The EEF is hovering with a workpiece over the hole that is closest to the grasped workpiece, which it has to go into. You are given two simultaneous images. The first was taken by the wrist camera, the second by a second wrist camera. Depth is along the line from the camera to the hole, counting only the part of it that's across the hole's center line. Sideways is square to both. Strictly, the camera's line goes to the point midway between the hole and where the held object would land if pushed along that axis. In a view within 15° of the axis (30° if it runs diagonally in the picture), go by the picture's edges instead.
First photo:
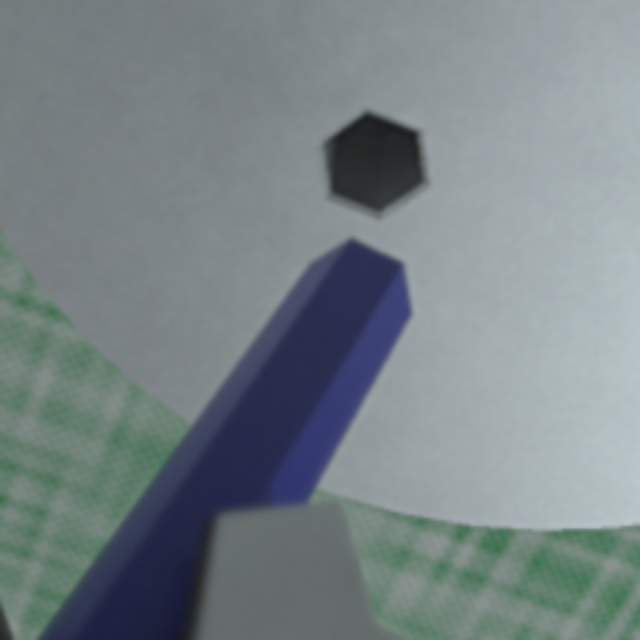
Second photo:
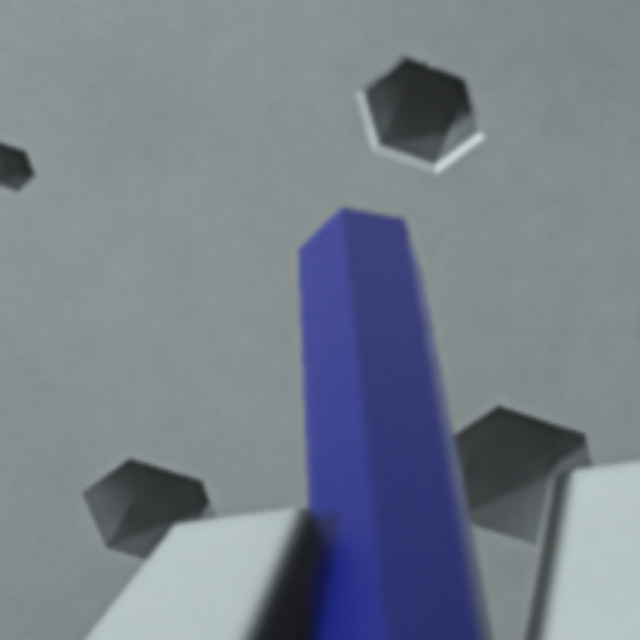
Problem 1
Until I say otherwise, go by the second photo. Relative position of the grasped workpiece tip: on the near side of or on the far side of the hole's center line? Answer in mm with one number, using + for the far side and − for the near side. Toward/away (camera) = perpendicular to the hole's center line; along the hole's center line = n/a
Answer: -0.3

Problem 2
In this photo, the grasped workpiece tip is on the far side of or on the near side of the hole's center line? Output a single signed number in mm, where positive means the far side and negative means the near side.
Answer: -0.3
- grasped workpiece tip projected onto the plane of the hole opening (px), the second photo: [426, 114]
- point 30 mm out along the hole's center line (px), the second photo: [331, 306]
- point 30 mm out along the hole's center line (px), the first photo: [367, 327]
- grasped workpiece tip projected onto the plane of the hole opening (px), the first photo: [367, 165]
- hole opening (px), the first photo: [373, 165]
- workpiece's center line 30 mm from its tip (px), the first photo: [202, 537]
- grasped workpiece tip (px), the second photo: [360, 259]
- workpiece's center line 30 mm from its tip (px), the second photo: [391, 515]
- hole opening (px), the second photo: [420, 114]

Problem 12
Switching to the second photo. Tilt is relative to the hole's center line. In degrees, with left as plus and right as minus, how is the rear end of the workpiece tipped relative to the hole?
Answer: -14°
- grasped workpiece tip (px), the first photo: [361, 288]

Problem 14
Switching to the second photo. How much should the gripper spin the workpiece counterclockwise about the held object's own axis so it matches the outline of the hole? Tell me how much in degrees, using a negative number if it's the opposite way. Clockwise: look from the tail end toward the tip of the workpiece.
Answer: -2

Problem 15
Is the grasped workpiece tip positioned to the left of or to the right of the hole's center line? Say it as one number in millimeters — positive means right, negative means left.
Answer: 0.5

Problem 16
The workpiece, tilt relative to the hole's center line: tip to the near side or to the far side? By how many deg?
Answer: far side, 10°

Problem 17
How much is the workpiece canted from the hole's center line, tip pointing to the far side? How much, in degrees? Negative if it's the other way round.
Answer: 10
